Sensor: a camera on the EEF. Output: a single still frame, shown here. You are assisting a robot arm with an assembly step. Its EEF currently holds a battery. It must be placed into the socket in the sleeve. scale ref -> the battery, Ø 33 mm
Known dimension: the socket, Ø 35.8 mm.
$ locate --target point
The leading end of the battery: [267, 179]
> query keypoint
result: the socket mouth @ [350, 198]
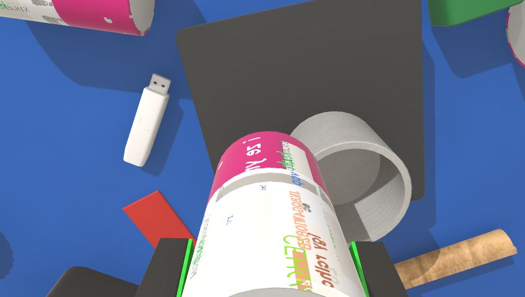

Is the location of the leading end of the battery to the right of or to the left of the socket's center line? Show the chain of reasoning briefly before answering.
Tip at [267, 179], socket at [350, 198]
Gap along the axis ≈ 0.2 mm
Pushed straight in, it lands at [267, 179]
Its miss has a component of 74.4 px to the left
Scale that way ≈ 3.09 px/mm
Offset = 74.4 / 3.09 = 24.1 mm
Answer: left
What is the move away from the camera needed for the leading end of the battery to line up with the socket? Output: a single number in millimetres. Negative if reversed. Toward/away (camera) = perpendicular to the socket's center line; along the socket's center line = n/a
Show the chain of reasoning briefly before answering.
Tip at [267, 179], socket at [350, 198]
Gap along the axis ≈ 0.2 mm
Pushed straight in, it lands at [267, 179]
Its miss has a component of 39.6 px nearer to the camera
Scale that way ≈ 2.69 px/mm
Offset = 39.6 / 2.69 = 14.7 mm
Answer: 14.7
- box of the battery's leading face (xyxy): [216, 130, 319, 222]
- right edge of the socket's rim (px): [404, 185]
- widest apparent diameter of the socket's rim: 110 px
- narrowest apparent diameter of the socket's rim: 92 px
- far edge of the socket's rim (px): [359, 241]
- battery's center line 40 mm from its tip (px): [271, 266]
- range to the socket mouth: 11.6 cm
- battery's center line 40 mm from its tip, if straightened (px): [271, 266]
